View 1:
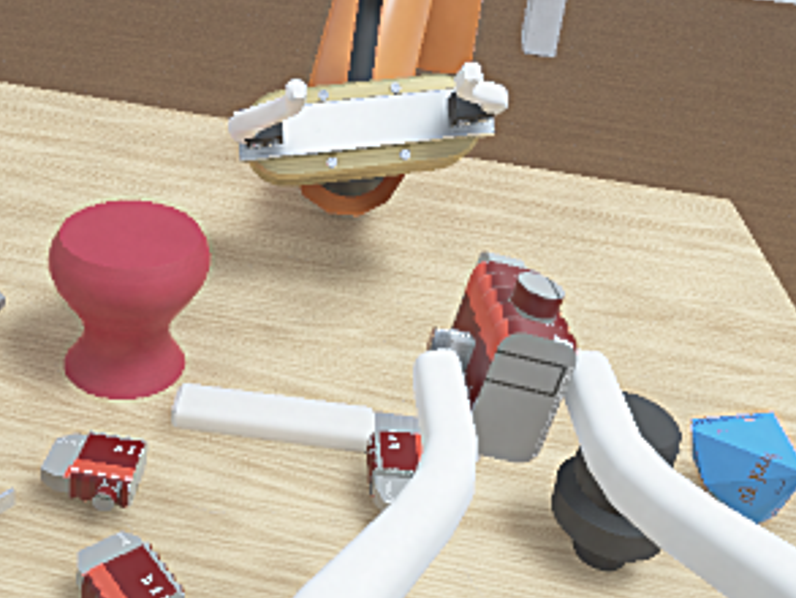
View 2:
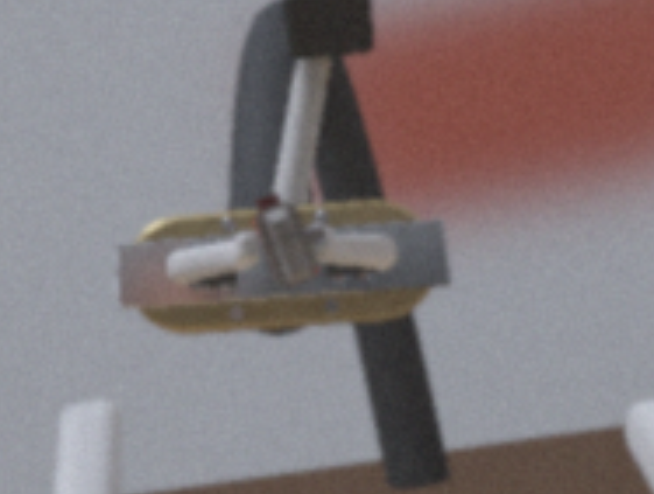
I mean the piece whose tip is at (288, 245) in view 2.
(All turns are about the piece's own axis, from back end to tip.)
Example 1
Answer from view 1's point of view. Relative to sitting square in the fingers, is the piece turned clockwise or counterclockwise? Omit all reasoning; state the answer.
clockwise
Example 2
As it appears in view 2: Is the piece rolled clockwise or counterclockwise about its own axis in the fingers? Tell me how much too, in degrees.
counterclockwise, 15°
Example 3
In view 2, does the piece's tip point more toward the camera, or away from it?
toward
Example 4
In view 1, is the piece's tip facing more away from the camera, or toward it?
away
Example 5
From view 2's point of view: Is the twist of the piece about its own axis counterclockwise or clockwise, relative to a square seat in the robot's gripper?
counterclockwise
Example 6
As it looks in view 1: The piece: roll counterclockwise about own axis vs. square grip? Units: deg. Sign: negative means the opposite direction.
-15
